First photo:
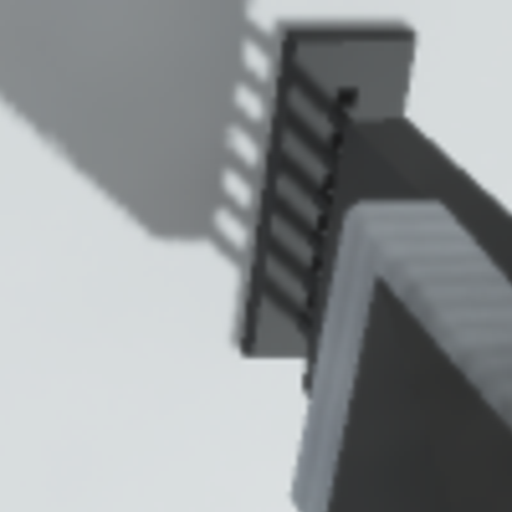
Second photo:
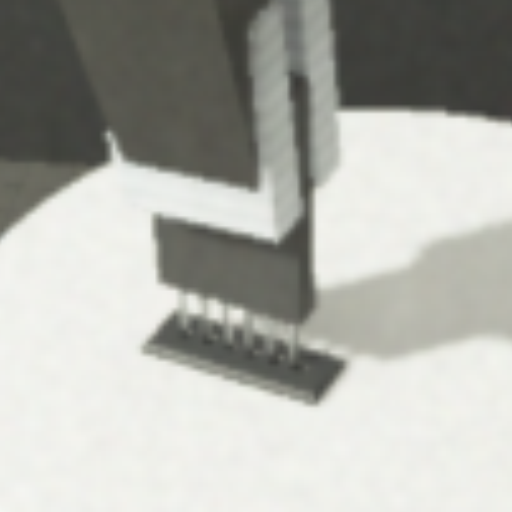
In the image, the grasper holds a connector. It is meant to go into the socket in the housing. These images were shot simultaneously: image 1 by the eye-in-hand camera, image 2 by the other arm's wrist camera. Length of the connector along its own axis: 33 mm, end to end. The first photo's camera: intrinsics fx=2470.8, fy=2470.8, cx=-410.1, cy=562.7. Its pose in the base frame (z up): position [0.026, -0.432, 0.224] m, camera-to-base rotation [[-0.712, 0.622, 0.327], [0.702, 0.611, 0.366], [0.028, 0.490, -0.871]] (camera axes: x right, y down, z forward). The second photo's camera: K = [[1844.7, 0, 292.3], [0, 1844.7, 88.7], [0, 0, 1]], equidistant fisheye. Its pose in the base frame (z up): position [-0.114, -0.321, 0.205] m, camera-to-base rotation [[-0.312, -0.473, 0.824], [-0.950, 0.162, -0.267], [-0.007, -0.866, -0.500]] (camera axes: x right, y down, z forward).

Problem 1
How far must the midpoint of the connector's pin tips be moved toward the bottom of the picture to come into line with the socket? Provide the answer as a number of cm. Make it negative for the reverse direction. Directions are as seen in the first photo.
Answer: -0.08
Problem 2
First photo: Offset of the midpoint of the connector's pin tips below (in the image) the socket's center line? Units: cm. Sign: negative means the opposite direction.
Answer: 0.08
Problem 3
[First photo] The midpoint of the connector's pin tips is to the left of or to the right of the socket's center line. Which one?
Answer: Left
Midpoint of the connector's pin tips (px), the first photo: (316, 217)
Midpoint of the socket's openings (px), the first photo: (330, 203)
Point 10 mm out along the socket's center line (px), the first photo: (383, 269)
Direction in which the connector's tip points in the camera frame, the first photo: [-0.07, -0.49, 0.87]
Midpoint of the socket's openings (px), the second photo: (242, 350)
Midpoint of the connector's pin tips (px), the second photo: (238, 342)
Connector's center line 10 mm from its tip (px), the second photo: (234, 265)
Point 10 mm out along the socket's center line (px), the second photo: (240, 270)
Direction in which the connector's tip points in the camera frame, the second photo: [0.03, 0.84, 0.54]
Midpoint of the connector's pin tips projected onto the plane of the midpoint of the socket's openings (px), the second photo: (238, 344)
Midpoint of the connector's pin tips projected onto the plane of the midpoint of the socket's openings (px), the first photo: (315, 216)
